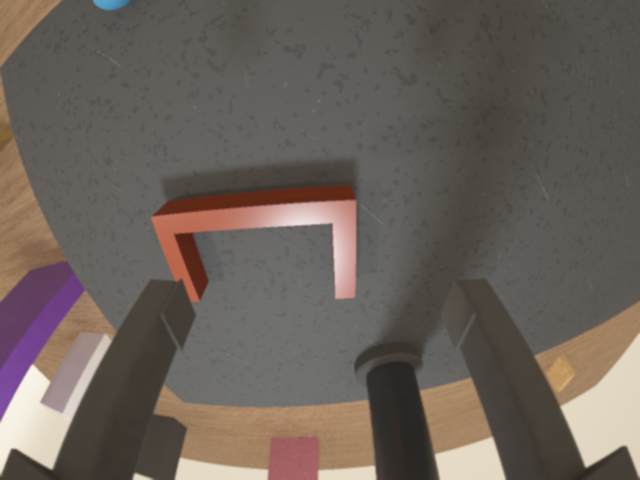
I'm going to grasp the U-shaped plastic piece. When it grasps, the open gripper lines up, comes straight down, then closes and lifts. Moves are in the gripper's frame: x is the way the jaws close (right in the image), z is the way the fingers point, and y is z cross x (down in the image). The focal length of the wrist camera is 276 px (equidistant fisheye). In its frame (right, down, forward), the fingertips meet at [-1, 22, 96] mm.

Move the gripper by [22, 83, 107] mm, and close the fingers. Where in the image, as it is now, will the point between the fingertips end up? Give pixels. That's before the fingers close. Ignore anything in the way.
[344, 283]

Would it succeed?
Yes

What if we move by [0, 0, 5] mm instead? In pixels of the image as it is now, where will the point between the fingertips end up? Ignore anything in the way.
[317, 293]

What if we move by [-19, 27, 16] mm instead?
[277, 318]

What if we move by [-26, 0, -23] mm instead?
[233, 351]

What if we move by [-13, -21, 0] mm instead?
[276, 253]
